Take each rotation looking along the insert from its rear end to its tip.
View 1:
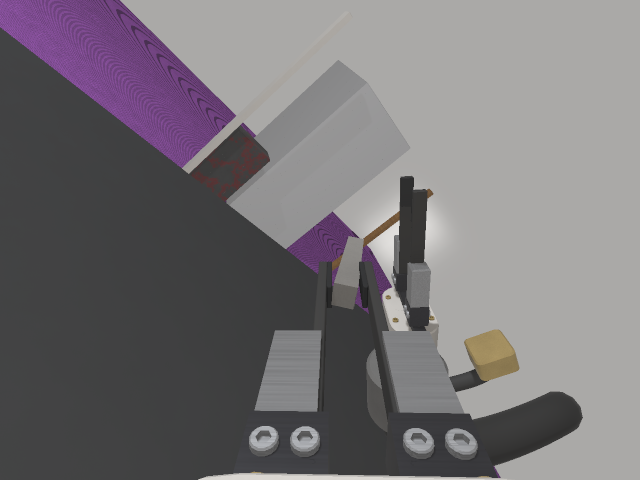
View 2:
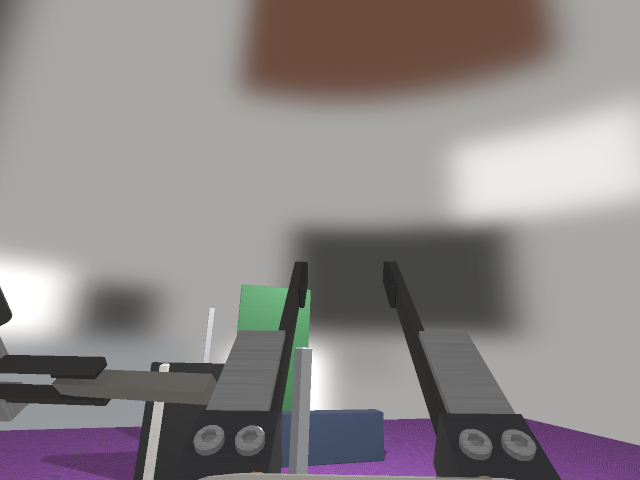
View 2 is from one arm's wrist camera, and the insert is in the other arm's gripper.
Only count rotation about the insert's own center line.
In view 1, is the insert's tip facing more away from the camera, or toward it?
Away
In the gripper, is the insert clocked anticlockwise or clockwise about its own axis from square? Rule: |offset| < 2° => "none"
Clockwise
